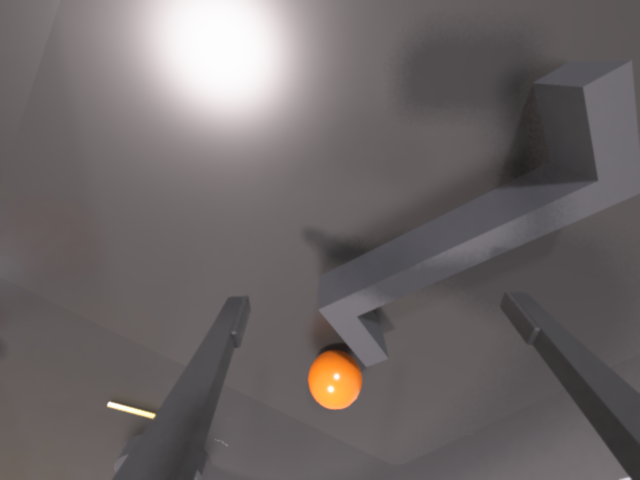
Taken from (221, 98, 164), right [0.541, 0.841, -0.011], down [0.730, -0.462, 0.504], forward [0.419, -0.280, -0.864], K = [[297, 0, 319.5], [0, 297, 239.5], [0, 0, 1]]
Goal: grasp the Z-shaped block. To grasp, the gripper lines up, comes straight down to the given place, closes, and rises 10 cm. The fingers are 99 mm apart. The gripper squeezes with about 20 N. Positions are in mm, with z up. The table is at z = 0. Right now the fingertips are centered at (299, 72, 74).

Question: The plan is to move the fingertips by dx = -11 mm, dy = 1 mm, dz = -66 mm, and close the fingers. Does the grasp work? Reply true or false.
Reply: false

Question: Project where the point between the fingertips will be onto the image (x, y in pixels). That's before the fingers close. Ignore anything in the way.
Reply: (349, 208)

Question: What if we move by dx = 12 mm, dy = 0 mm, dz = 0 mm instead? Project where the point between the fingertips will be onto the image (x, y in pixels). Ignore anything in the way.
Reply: (388, 319)

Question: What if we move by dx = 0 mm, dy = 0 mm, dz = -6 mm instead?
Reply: (372, 290)

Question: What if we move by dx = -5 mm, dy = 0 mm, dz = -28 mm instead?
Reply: (360, 252)
